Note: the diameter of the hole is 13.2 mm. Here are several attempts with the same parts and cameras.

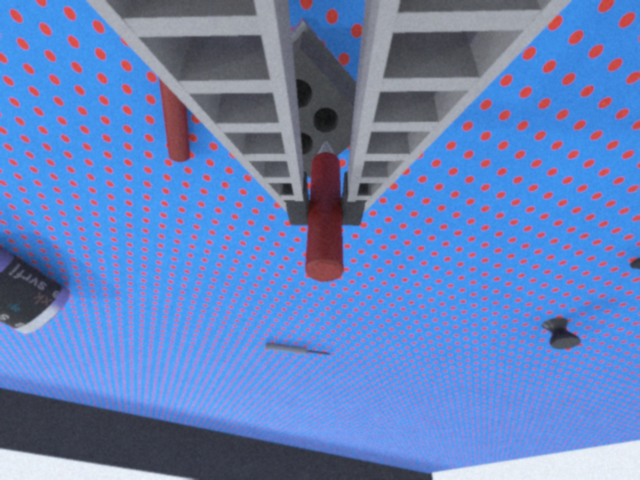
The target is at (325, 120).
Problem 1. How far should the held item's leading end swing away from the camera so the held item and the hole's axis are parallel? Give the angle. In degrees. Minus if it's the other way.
+3
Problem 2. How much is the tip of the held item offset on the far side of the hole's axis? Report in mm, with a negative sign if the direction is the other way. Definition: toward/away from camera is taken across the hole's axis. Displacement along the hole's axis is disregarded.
+8.2
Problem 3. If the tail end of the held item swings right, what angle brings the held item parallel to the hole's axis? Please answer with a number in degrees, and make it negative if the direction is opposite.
0
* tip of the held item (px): (326, 143)
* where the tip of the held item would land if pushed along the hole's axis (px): (326, 135)

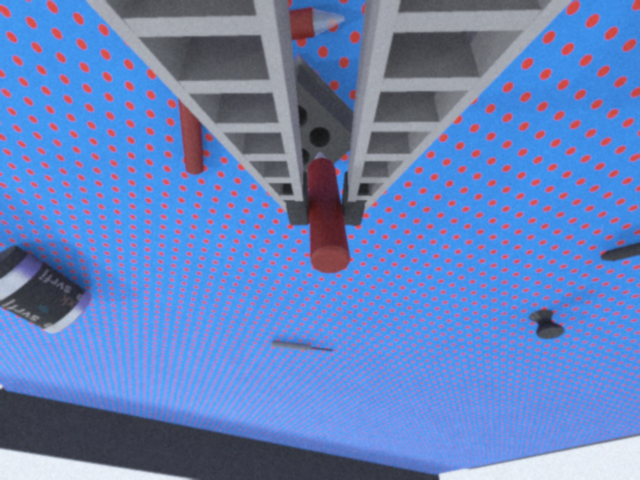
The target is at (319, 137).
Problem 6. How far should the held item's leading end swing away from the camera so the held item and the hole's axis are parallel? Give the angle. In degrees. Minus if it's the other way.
-4
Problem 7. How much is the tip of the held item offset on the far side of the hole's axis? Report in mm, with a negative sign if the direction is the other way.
-4.8
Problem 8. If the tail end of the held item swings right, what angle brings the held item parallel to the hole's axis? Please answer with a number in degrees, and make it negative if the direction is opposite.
-3
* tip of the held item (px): (319, 154)
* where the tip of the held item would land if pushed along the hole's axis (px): (320, 129)

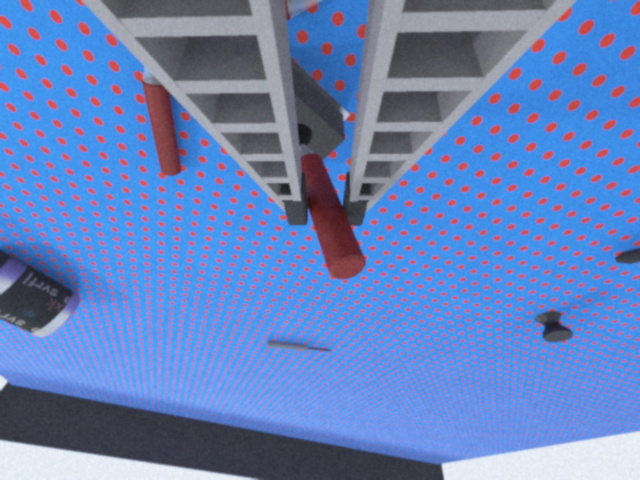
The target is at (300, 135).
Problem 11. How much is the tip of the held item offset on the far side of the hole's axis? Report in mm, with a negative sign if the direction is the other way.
-1.0
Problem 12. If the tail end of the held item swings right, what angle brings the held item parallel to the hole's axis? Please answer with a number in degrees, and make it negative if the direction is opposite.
-15
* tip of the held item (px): (302, 146)
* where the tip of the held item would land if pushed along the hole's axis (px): (303, 134)

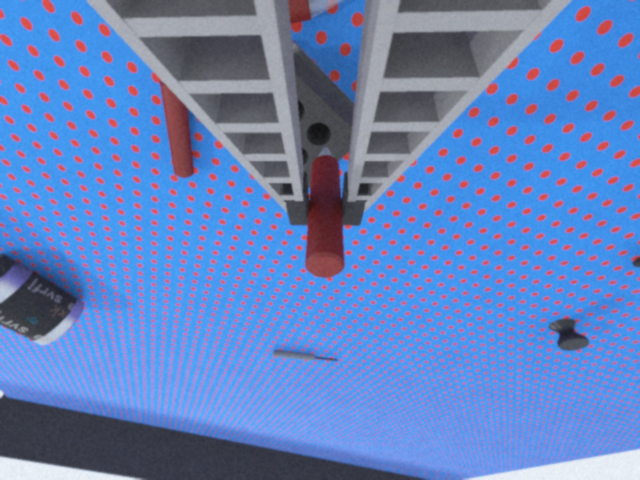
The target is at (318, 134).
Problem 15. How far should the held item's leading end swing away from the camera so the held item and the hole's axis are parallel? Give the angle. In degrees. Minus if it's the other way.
0
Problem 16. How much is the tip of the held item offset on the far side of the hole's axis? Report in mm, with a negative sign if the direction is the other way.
+3.0
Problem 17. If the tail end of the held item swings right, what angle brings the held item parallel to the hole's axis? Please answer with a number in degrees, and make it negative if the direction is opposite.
0
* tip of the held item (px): (325, 149)
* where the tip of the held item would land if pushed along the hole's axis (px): (325, 139)

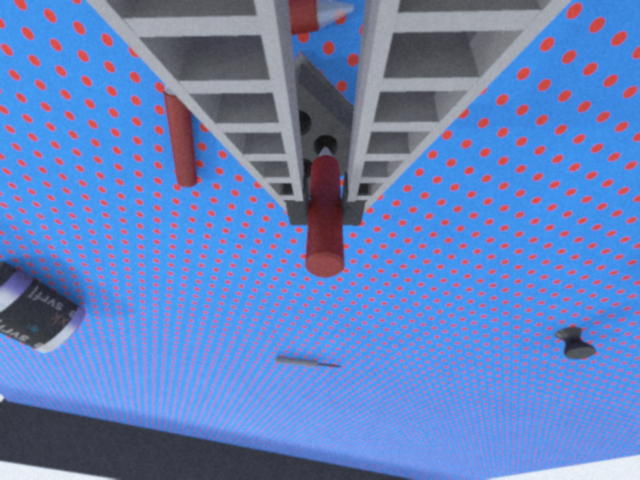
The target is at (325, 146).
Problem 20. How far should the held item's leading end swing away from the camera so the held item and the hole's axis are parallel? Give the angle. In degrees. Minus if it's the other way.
0
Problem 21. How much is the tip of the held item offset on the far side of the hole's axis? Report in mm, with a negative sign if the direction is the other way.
0.0
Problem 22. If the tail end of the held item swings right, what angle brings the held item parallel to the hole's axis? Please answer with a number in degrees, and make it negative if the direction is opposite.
0
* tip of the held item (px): (325, 149)
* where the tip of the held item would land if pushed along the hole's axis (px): (325, 146)

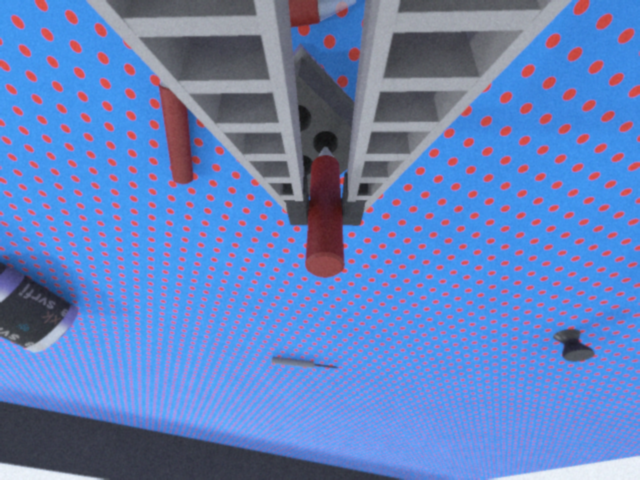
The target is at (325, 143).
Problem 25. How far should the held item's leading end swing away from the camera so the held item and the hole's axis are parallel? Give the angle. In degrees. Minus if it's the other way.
0
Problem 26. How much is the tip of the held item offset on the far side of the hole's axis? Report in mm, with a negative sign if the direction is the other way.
+3.3
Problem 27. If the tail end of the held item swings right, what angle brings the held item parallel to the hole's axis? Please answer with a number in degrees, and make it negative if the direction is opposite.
0
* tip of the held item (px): (325, 149)
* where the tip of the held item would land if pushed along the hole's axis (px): (325, 148)
